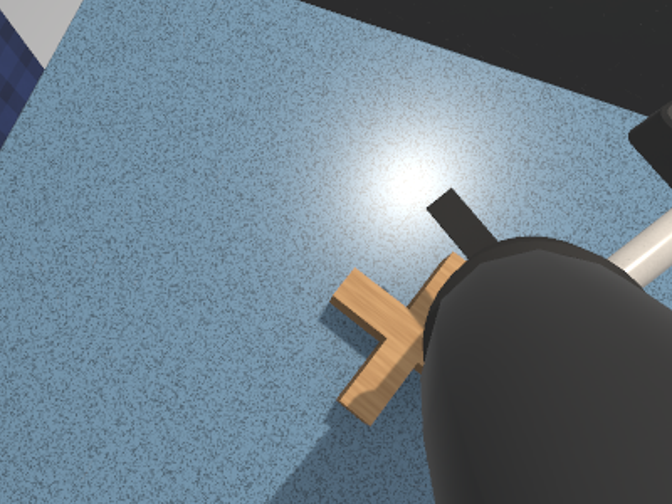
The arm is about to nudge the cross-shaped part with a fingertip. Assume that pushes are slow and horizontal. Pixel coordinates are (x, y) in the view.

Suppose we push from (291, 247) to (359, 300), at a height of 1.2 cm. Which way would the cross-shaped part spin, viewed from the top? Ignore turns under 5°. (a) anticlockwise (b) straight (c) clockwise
b
